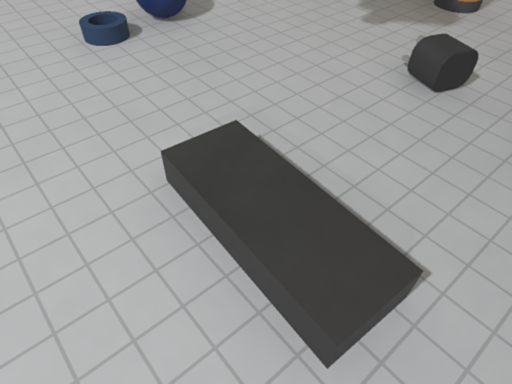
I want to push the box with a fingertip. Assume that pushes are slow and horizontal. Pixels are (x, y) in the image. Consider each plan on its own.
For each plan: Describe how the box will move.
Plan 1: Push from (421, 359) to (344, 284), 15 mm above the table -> It slides along with almost no turn.
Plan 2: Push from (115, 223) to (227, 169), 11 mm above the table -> It slides, and turns clockwise by about 25° (seen from above).
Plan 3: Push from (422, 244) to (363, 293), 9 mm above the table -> It slides, and turns clockwise by about 20° (seen from above).
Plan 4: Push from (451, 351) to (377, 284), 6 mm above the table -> It slides along with almost no turn.
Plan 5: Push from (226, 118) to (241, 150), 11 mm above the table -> It slides along with almost no turn.
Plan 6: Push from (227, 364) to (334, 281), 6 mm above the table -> It slides, and turns counterclockwise by about 25° (seen from above).
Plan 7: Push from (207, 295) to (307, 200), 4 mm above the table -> It slides, and turns counterclockwise by about 40° (seen from above).
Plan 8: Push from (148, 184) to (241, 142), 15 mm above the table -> It slides, and turns clockwise by about 35° (seen from above).
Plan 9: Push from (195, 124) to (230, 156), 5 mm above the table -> It slides along with almost no turn.
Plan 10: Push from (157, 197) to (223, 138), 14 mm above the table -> It slides, and turns clockwise by about 30° (seen from above).
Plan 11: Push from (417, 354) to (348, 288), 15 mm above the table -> It slides along with almost no turn.
